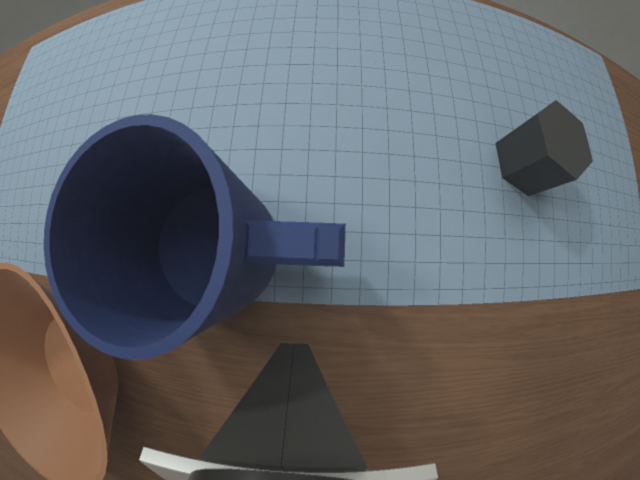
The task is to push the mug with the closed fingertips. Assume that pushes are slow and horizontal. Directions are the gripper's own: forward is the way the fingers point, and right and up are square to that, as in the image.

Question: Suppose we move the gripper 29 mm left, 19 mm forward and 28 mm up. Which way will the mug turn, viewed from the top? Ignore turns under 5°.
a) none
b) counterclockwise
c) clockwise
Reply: a

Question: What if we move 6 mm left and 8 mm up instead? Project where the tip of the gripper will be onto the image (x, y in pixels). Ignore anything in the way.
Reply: (279, 337)

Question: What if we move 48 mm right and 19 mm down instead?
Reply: (394, 371)

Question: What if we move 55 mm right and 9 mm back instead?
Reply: (421, 362)
